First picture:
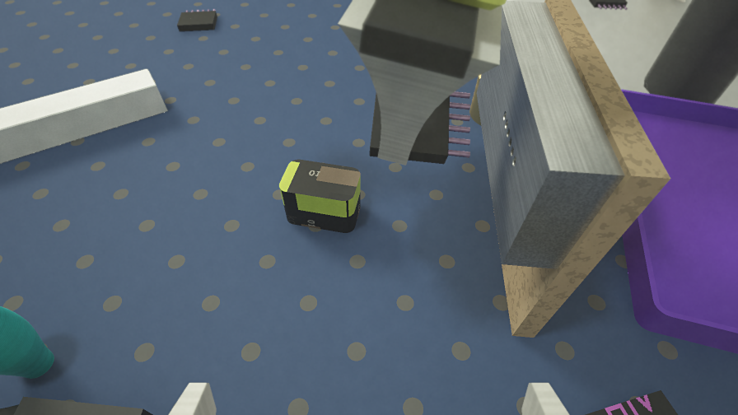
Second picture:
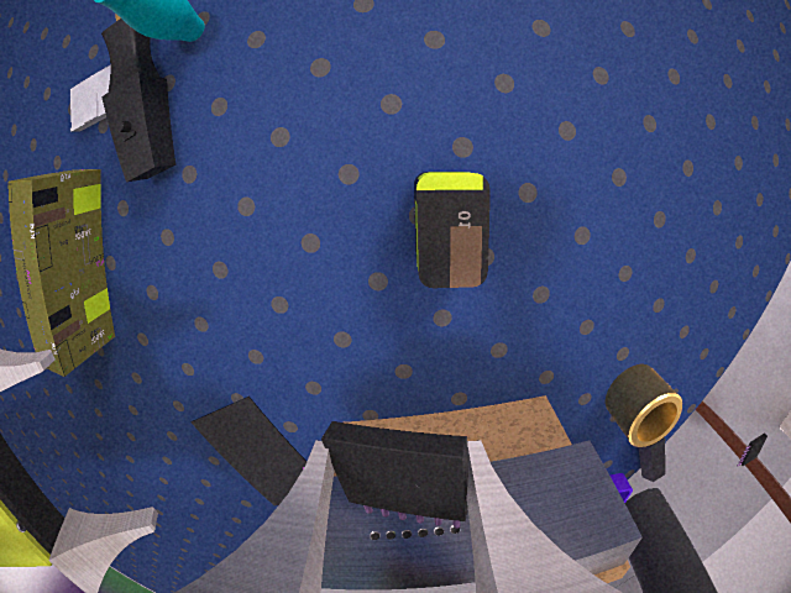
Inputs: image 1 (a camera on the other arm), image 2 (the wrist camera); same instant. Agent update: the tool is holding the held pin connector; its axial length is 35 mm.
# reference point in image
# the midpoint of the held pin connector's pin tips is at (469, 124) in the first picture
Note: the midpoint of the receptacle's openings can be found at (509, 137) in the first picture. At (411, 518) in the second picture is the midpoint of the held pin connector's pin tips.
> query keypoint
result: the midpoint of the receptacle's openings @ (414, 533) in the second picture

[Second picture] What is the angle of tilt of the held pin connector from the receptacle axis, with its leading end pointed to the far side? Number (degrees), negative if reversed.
3
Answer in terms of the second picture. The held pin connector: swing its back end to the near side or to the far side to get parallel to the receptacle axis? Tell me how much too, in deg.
3 degrees to the far side
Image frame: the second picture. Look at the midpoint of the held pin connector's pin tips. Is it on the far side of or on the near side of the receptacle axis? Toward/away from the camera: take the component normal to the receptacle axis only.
near side
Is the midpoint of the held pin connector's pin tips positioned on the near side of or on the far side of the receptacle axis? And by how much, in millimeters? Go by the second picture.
4.0 mm to the near side
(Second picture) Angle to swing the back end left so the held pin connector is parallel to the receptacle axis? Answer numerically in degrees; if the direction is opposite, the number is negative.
-1
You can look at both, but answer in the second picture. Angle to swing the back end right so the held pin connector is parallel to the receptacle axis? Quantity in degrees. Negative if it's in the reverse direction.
1
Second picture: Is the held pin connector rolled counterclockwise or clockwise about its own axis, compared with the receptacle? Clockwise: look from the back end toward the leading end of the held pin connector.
clockwise
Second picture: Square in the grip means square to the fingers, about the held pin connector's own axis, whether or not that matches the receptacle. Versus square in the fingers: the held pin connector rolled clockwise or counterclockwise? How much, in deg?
17 degrees clockwise
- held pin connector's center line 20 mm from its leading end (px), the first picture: (414, 118)
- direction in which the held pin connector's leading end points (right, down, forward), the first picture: [0.99, 0.11, 0.00]
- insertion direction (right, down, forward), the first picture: [1.00, 0.08, -0.05]
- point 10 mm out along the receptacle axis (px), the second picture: (411, 517)
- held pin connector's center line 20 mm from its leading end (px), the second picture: (401, 478)
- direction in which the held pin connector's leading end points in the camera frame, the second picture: [0.15, 0.91, 0.40]
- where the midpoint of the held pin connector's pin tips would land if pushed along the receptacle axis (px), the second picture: (417, 543)
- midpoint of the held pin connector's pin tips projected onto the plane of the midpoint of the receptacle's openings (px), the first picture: (512, 127)
